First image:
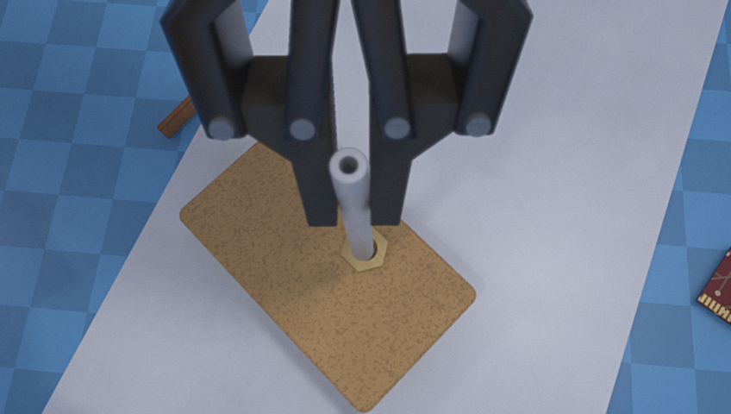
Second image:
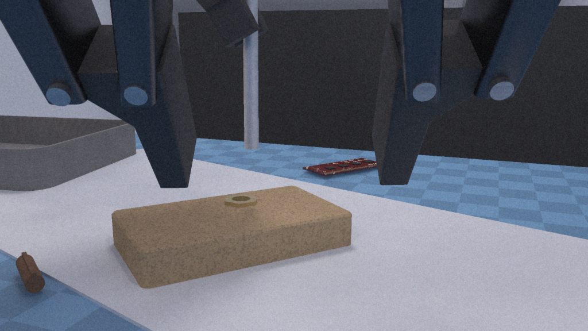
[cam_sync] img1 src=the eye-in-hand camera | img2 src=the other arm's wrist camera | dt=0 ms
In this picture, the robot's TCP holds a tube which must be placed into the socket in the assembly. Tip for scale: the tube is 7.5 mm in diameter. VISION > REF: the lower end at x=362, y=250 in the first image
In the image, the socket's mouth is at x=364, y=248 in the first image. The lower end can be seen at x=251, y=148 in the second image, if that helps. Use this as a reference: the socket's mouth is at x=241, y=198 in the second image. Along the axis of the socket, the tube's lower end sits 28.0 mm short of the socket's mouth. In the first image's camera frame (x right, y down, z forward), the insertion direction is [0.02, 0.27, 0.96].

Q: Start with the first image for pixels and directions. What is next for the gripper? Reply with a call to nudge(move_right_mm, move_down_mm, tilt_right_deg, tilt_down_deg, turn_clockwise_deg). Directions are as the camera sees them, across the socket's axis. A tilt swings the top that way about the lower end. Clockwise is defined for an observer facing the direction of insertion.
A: nudge(0.1, -6.4, 0, 0, 0)

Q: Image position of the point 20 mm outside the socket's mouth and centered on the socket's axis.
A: x=363, y=236

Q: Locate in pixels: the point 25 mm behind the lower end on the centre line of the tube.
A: x=359, y=233

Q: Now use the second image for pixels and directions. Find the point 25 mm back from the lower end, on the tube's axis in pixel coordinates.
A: x=251, y=100

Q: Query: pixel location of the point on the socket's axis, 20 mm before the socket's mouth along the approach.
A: x=240, y=162

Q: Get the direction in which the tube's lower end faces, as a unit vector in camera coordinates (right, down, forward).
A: [-0.01, 0.97, 0.23]

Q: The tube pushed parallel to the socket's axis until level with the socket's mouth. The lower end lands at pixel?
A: x=252, y=199

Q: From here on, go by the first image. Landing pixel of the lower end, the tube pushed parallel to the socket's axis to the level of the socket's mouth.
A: x=364, y=264
